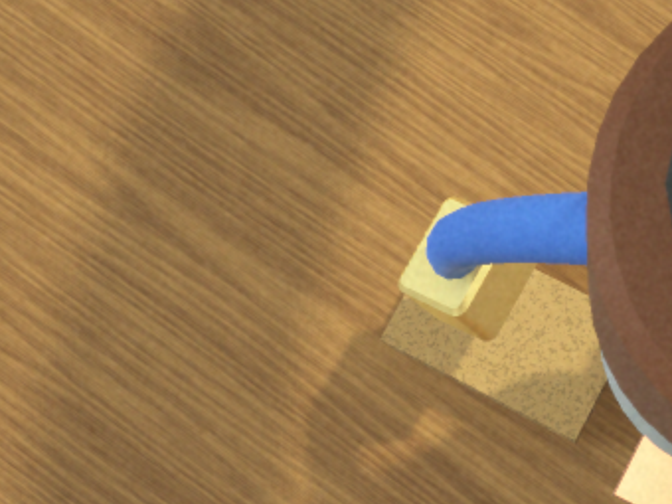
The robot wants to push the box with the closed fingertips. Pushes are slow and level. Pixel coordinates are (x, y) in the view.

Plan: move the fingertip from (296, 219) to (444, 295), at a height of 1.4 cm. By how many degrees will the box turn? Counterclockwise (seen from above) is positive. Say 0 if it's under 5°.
0
